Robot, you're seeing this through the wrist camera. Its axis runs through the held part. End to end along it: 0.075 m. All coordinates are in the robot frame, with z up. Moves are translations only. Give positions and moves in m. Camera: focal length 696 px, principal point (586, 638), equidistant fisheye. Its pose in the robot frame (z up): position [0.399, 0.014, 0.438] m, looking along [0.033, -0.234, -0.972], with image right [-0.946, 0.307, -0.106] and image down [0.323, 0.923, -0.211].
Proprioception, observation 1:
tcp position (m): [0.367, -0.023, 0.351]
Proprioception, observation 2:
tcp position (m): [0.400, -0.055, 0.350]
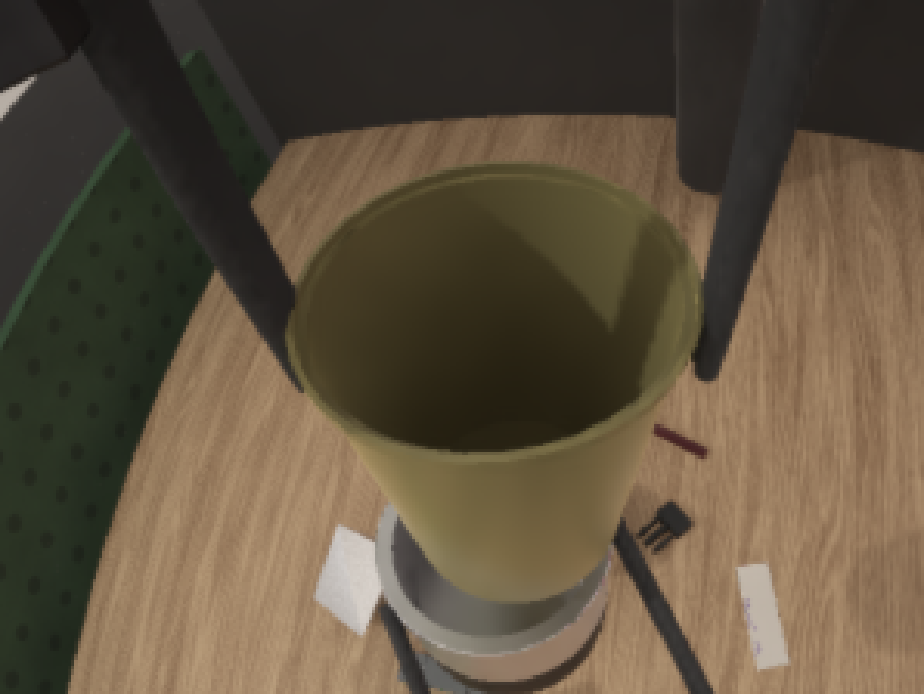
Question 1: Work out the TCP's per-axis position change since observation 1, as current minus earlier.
[0.033, -0.032, -0.001]
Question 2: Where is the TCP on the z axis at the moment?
0.350 m
